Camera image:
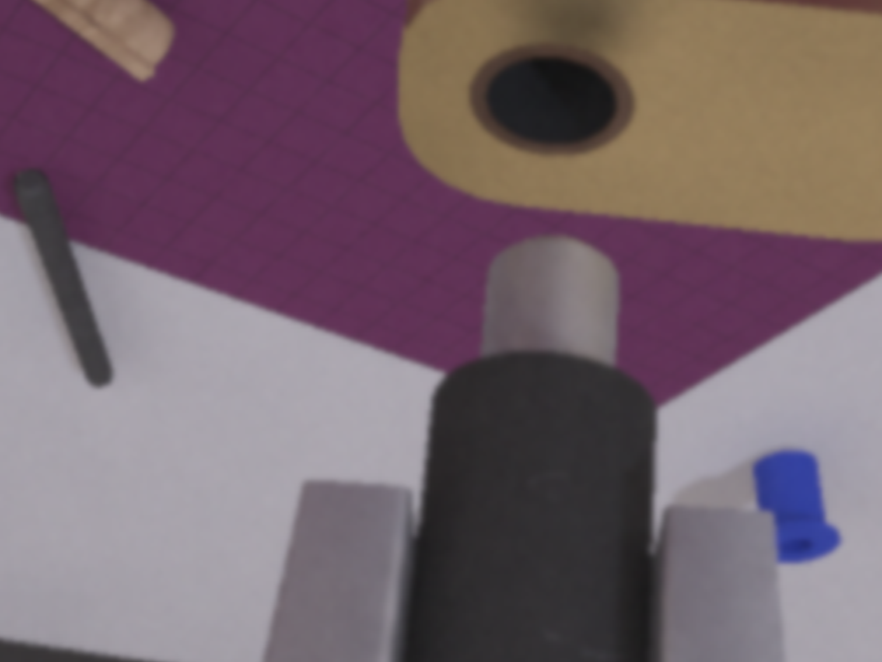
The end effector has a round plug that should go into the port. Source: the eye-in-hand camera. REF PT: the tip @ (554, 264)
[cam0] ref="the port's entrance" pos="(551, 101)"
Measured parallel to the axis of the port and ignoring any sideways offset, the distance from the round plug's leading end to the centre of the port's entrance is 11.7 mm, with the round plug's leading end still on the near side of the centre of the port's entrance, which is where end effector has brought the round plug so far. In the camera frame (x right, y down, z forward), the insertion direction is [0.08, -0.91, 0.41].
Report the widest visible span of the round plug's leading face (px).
90
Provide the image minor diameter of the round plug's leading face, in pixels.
55
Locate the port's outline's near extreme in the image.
(555, 55)
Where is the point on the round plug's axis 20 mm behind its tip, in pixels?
(538, 483)
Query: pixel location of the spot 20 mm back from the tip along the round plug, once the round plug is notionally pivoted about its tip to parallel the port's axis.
(535, 487)
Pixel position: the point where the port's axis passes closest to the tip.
(540, 222)
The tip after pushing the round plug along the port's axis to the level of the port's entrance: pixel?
(564, 146)
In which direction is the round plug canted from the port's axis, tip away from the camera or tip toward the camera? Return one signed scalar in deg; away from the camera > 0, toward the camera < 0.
2
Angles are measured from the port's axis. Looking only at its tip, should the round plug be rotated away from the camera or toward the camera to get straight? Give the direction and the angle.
Toward the camera, 2°
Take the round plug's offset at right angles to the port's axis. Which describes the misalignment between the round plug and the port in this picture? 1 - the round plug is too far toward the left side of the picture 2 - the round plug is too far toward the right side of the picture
2
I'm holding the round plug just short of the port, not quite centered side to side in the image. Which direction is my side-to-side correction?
Leftward.
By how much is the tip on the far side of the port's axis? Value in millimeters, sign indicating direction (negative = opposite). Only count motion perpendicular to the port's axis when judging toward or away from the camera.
5
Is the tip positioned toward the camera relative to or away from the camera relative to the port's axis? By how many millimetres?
5 mm away
